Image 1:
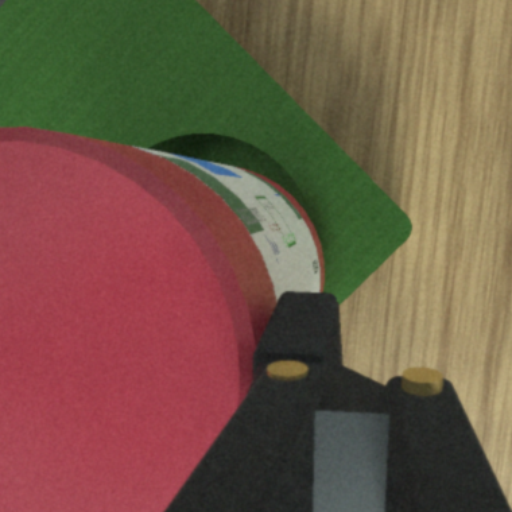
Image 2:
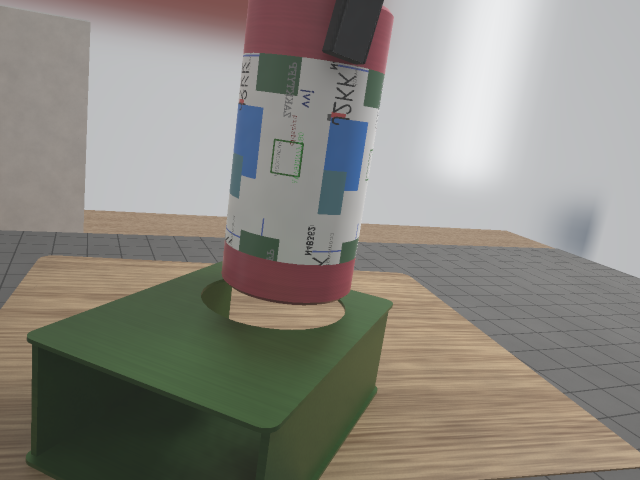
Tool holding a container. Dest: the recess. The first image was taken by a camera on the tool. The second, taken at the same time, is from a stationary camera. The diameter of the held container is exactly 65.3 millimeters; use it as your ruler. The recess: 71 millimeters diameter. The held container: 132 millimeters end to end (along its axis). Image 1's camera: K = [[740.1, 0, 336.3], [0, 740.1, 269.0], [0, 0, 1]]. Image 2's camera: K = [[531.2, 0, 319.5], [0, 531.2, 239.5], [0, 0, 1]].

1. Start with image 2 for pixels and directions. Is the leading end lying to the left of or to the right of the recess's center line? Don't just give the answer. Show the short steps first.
Leading end at (286, 282), recess at (274, 299)
Gap along the axis ≈ 6.6 mm
Pushed straight in, it lands at (284, 294)
Its miss has a component of 9.8 px right
Scale that way ≈ 2.0 px/mm
Offset = 9.8 / 2.0 = 4.9 mm
Answer: Right
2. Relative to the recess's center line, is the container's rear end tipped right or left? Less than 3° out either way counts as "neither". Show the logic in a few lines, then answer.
Leading end at (286, 282)
50 mm back along its center line: (299, 185)
If it were straight, that would be at (299, 185)
The difference has a component of 0.0 px left
At about 2.07 px/mm, that's 0.0 / 2.07 = 0.0 mm
Its rear end leans asin(0.0 / 50) = 0° that way
Answer: neither
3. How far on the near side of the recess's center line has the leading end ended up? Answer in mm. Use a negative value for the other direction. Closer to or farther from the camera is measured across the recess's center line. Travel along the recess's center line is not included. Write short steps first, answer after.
Image 2: leading end at (286, 282), recess at (274, 299)
Image 1: leading end at (220, 271), recess at (204, 245)
Let g be the gap along the axis, d the offset away from image 2's camera, and s the offset to the right in image 2
s ≈ 4.9 mm
In image 2 it looks 9.2 mm out along the axis: 0.94 g + 0.35 d = 9.2
In image 1 it looks -2.4 mm out along the axis: 0.24 g - 0.78 d + 0.58 s = -2.4
Solving: g = 6.5 mm, d = 8.7 mm
Answer: -8.7
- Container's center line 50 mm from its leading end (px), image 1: (177, 292)
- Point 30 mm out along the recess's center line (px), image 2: (281, 240)
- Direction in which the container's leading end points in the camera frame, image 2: [-0.14, 0.96, 0.23]
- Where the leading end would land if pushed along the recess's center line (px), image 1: (224, 269)
